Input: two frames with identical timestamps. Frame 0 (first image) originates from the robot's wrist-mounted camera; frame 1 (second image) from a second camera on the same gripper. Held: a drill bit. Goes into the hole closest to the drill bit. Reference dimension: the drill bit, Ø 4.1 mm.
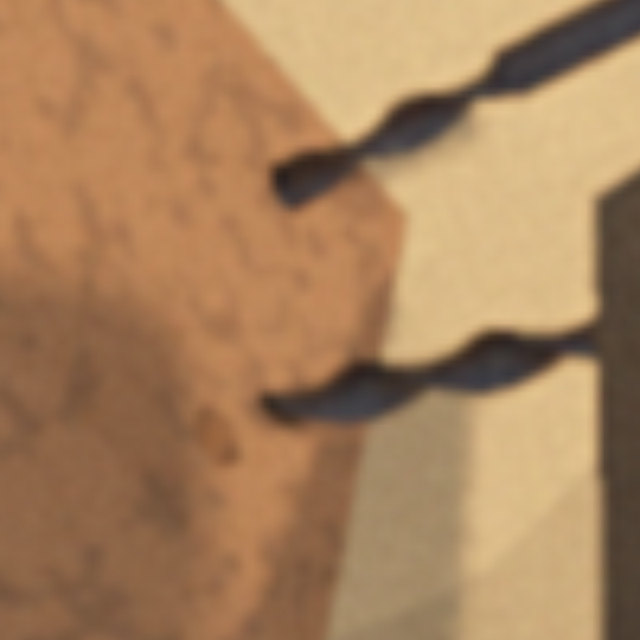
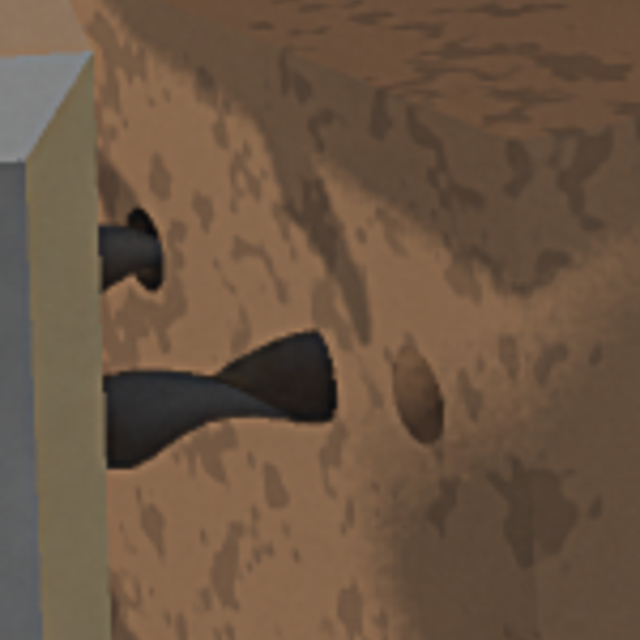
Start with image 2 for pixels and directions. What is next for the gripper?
Swing the drill bit's rear end 11.2° away from the viewer, pivoting on its leading end. Shift the drill bit 1.7 mm toward the bottom of the picture and 1.2 mm toward the viewer. Then slide it straight in.
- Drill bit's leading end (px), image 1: (276, 409)
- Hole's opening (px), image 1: (218, 436)
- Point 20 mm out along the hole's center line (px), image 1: (469, 323)
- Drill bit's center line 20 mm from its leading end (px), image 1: (531, 351)
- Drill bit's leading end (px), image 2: (322, 375)
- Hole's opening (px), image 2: (417, 396)
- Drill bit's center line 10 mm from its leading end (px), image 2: (135, 417)
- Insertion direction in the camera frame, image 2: [0.95, -0.14, 0.28]
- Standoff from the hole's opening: 3.6 mm
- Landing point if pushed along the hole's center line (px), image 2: (395, 360)
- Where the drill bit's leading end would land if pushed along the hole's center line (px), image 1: (233, 428)

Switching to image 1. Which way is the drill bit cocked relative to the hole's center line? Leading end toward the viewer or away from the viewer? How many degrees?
Away, 7.2°

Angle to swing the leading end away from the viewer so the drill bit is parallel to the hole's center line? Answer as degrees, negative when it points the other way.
-7.2
